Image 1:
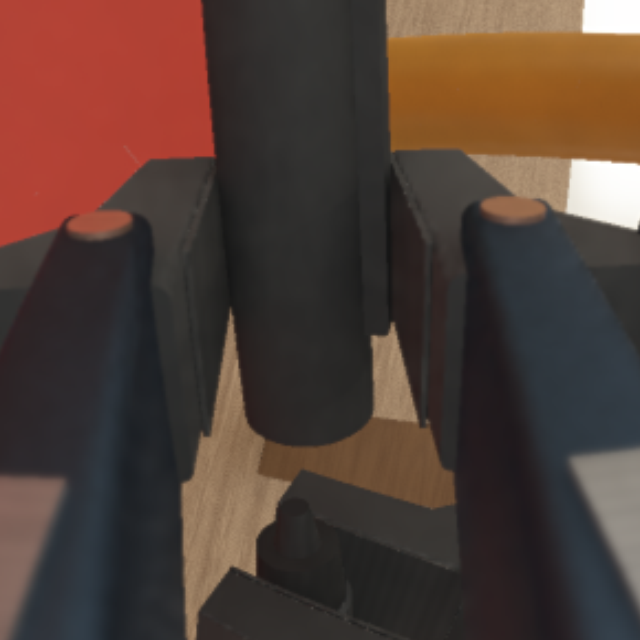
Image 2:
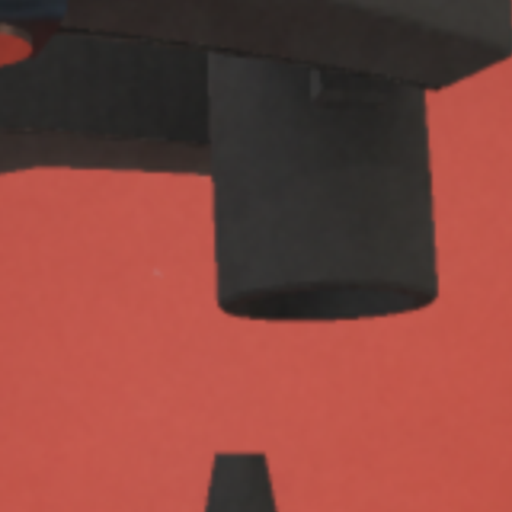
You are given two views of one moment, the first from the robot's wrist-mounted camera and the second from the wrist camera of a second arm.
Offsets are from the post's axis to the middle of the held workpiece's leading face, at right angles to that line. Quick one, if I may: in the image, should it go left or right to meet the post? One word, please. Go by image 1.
left
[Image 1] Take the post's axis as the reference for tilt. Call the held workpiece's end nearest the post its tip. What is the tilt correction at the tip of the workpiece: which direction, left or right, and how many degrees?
Left, 2°
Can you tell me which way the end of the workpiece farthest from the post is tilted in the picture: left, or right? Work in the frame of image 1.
Left
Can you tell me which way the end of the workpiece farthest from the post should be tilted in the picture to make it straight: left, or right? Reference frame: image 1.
Right
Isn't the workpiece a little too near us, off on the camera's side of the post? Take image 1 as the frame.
No
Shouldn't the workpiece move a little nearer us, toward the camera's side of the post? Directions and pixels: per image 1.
Yes
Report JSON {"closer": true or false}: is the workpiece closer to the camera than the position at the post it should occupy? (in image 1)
{"closer": false}
